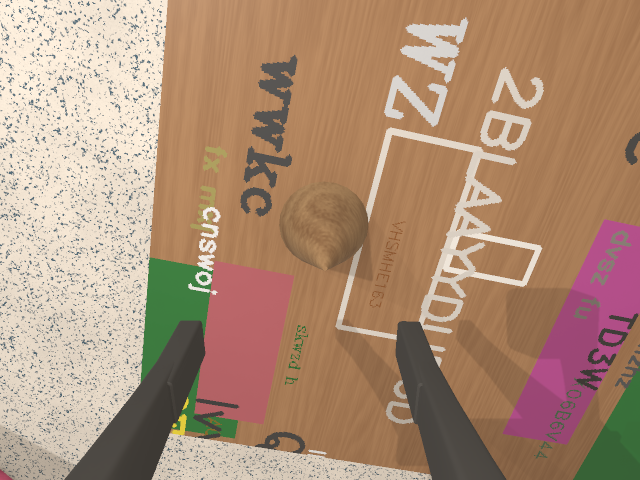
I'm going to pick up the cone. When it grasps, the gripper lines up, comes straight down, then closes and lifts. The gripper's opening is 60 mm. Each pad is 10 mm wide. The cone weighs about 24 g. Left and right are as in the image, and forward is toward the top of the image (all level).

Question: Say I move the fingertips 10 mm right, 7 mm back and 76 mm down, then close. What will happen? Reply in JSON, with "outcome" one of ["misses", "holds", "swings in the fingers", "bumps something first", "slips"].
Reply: {"outcome": "holds"}

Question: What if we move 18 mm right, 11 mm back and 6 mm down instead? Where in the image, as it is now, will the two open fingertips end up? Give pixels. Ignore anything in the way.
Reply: [264, 355] and [443, 356]

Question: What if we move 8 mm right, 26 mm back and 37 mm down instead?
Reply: [253, 339] and [396, 339]

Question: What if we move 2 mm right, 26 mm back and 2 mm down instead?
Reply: [217, 400] and [394, 401]

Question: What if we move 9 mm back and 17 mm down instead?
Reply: [218, 330] and [386, 331]

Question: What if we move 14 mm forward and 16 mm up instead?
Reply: [183, 328] and [410, 329]

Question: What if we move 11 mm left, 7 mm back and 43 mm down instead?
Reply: [206, 291] and [351, 292]

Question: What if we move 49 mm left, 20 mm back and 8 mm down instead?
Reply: [75, 373] and [248, 374]

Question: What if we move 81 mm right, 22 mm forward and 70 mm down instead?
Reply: [419, 206] and [553, 206]
